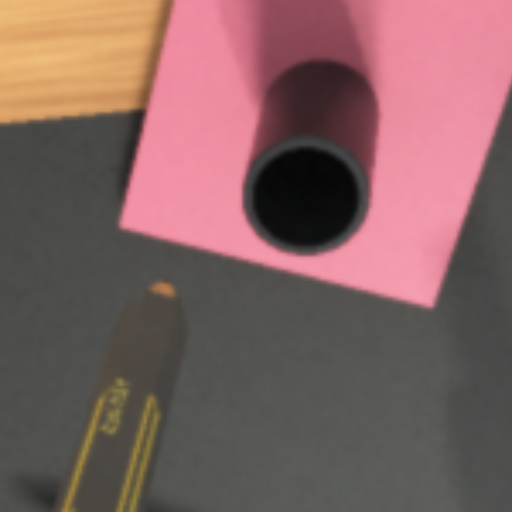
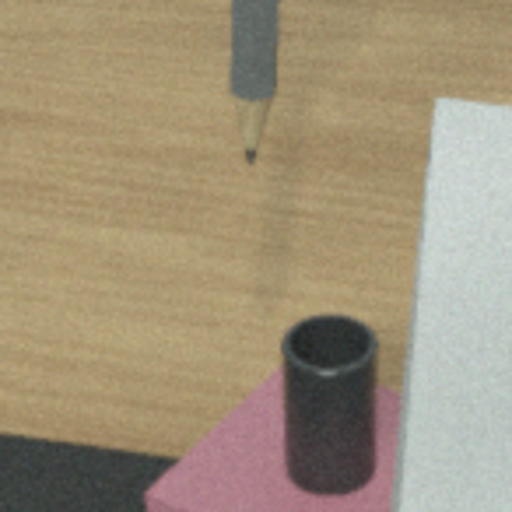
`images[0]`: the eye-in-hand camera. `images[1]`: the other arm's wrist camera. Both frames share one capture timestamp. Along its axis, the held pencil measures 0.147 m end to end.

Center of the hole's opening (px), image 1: [305, 197]
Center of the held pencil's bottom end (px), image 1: [165, 282]
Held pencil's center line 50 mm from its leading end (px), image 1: [120, 438]
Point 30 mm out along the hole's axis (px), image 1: [289, 291]
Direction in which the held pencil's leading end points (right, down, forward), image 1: [0.17, -0.48, 0.86]
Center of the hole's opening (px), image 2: [329, 342]
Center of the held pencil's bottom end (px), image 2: [250, 163]
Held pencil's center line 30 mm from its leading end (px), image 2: [255, 5]
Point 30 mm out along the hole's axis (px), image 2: [328, 207]
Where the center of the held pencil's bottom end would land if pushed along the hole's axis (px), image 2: [257, 317]
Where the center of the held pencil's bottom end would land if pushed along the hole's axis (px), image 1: [195, 177]
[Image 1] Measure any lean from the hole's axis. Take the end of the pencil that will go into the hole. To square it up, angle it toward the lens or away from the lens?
Toward the lens
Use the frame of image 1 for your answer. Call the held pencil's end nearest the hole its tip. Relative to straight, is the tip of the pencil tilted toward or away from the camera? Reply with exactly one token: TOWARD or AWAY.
AWAY
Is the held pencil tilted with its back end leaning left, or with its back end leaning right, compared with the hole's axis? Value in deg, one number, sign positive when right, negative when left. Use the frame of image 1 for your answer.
0
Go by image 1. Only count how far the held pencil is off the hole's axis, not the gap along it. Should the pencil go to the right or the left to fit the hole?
It should go to the right.
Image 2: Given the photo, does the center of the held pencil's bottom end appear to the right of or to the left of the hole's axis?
Left
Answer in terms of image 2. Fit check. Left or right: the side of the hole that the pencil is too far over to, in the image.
Left
